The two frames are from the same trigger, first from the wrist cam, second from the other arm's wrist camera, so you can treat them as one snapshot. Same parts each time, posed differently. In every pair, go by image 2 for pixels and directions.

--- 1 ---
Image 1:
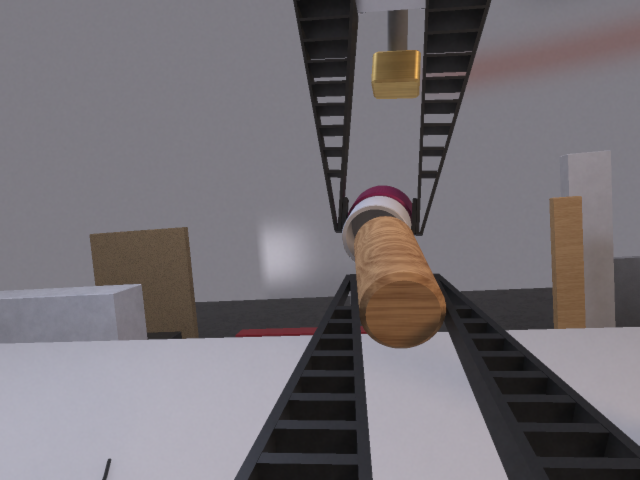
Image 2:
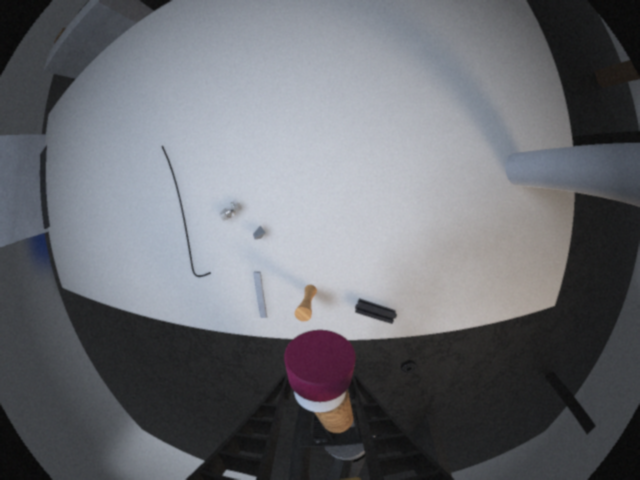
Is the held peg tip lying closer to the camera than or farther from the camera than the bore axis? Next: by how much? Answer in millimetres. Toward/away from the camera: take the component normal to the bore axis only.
Farther, 0.4 mm

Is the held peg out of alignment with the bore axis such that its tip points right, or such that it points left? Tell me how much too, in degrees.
Left, 9.7 degrees

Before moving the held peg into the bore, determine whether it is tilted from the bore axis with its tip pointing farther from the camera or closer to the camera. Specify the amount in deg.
Closer, 2.1 degrees

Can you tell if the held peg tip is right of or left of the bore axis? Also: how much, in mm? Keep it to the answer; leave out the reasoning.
Right, 4.5 mm
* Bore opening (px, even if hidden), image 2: (320, 390)
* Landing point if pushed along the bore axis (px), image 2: (327, 389)
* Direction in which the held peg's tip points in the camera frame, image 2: [-0.17, -0.87, -0.45]
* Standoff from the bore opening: 7.0 mm

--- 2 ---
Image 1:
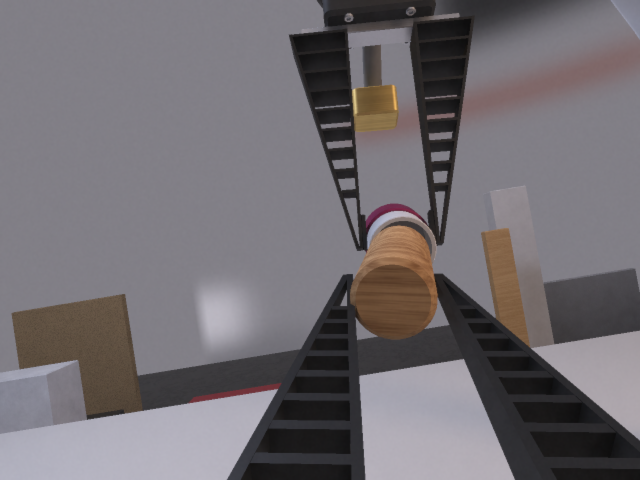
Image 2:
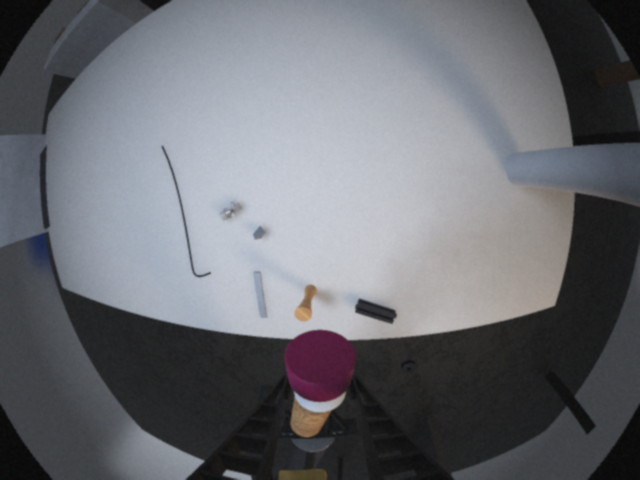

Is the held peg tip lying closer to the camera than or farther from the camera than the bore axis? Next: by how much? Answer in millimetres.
Closer, 0.2 mm

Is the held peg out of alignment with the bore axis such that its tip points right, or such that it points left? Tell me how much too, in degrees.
Right, 8.3 degrees

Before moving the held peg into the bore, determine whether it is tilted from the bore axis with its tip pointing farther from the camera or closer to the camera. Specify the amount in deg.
Farther, 0.6 degrees

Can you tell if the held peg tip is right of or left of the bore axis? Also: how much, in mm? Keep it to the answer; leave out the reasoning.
Left, 2.9 mm
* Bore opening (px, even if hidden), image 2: (320, 390)
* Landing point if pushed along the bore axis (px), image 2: (315, 390)
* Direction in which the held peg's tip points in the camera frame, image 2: [0.14, -0.90, -0.42]
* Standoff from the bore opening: 10.4 mm

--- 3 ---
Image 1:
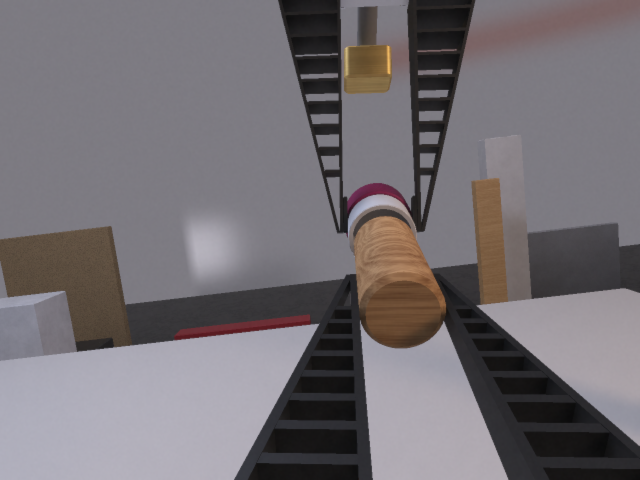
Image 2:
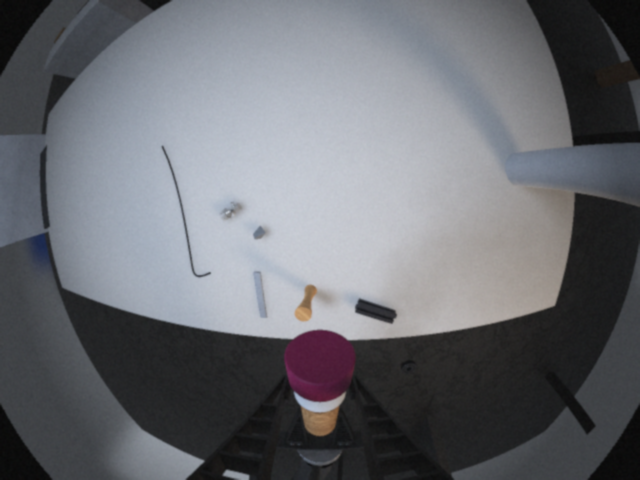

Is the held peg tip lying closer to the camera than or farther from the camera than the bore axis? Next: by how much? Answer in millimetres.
0.0 mm

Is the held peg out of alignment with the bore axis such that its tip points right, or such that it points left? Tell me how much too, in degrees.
0.0 degrees

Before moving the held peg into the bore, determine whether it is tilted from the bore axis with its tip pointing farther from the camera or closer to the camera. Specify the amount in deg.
0.0 degrees

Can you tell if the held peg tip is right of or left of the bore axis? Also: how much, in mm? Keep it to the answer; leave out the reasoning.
0.0 mm
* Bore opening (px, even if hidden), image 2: (320, 390)
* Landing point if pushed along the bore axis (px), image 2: (319, 390)
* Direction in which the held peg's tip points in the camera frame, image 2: [0.00, -0.90, -0.43]
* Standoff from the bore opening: 8.6 mm
